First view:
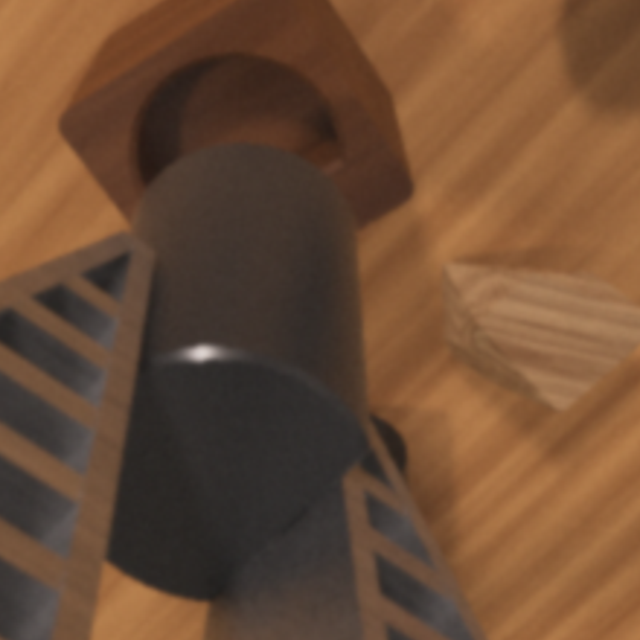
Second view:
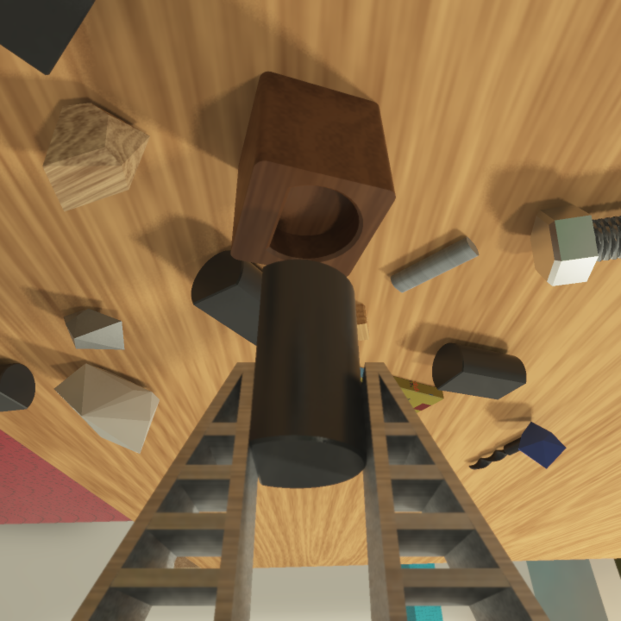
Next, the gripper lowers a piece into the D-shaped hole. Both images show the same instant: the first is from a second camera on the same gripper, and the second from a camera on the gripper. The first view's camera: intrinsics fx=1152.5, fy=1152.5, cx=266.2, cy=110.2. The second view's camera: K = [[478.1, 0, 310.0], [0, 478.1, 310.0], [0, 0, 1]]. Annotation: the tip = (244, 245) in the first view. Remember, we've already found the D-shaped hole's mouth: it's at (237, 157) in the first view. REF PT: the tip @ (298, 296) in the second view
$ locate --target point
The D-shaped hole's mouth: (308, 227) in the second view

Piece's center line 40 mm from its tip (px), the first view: (218, 474)
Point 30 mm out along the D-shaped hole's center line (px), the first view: (224, 255)
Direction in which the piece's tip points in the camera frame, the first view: [0.04, -0.38, 0.92]
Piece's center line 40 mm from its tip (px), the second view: (295, 458)
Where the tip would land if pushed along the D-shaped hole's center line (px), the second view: (297, 227)
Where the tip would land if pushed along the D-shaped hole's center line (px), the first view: (251, 171)
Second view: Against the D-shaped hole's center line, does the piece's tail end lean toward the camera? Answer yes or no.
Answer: Yes
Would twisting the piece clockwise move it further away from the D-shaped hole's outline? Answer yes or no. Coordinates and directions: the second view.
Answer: No
